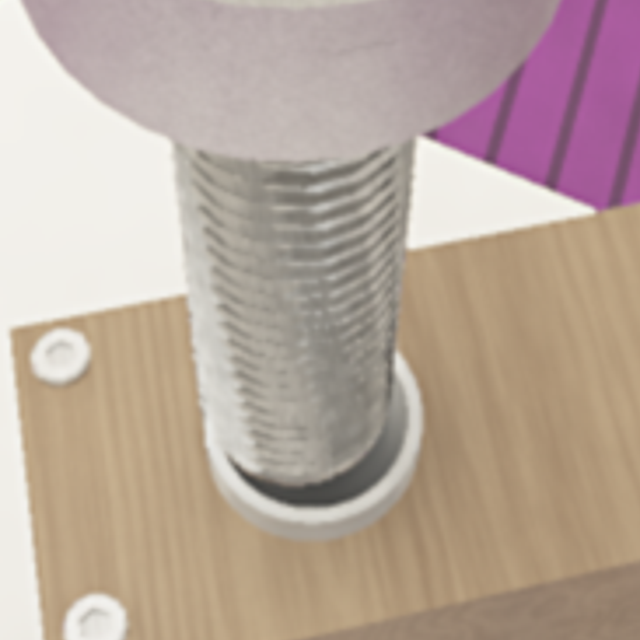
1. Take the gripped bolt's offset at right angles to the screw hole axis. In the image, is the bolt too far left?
Yes
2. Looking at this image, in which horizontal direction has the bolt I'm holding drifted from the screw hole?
To the left.
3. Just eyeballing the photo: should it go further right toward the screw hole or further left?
It should go further right.
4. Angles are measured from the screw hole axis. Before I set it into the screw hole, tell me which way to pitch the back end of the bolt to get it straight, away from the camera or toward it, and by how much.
Away from the camera by 3°
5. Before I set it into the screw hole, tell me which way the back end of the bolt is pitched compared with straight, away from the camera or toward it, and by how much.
Toward the camera by 3°
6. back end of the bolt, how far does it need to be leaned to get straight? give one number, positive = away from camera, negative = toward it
+3°
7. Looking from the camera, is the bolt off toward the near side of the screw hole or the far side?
Near side
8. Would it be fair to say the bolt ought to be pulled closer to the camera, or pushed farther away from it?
pushed
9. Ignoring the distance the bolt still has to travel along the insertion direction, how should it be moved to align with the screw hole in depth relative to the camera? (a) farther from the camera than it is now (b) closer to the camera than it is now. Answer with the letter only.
a
